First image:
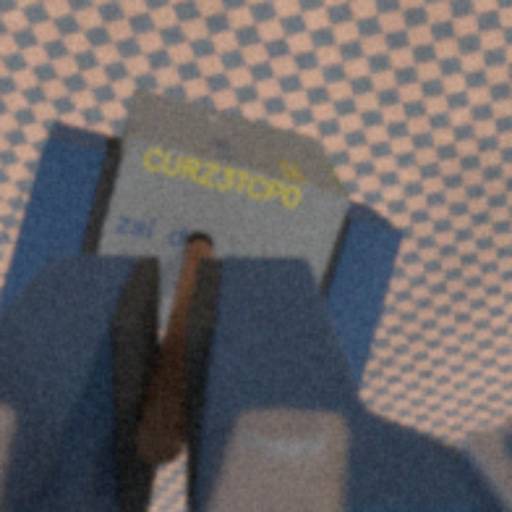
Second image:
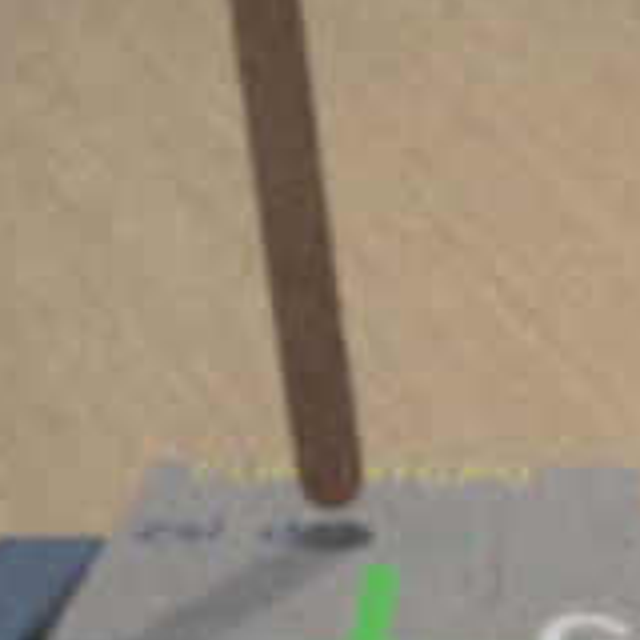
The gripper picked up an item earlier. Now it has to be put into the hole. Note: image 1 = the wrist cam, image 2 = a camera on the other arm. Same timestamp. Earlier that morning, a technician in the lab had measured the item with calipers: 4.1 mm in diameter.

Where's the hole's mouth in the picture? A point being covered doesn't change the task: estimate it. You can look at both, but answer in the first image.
x=198, y=246

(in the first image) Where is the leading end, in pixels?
x=199, y=250

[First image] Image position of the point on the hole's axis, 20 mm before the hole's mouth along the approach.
x=204, y=304

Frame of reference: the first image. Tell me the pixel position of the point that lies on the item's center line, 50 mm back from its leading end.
x=172, y=382

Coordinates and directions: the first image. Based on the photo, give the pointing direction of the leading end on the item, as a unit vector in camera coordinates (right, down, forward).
[0.01, -0.34, 0.94]

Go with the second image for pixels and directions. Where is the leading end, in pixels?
x=335, y=508

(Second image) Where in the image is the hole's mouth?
x=334, y=536

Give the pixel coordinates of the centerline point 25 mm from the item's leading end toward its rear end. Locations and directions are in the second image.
x=277, y=98

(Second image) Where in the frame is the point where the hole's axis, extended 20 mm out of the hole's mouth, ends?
x=327, y=214

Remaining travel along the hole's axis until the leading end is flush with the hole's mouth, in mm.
2 mm

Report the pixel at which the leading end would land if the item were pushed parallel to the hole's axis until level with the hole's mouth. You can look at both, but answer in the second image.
x=336, y=535

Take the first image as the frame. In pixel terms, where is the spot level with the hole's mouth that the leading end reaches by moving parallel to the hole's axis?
x=199, y=245

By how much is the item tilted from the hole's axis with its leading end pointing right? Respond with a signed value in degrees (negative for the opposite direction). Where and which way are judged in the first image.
5

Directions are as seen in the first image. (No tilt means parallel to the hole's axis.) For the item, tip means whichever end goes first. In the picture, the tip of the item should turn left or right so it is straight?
left

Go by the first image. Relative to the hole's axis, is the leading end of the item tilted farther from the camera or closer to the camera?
Farther

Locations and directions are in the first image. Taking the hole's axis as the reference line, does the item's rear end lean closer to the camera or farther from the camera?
Closer
